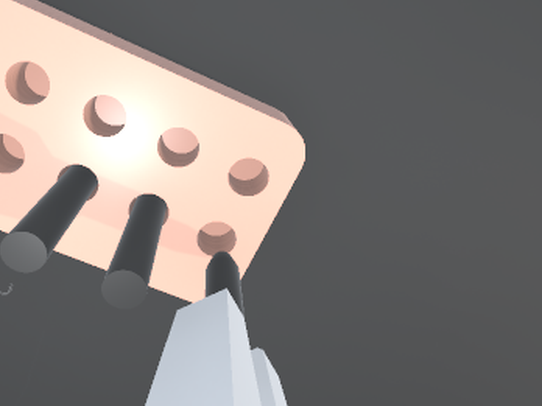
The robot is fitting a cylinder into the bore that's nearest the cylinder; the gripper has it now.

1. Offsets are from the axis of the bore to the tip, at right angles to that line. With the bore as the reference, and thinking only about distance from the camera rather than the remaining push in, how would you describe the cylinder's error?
Further from the camera than the target
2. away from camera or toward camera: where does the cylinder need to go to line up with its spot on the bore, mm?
toward camera, 4.2 mm
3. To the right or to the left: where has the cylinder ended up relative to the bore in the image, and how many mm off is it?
To the right, 1.1 mm
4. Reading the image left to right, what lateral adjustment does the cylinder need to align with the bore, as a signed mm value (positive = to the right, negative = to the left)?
-1.1 mm
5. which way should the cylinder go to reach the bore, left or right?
left
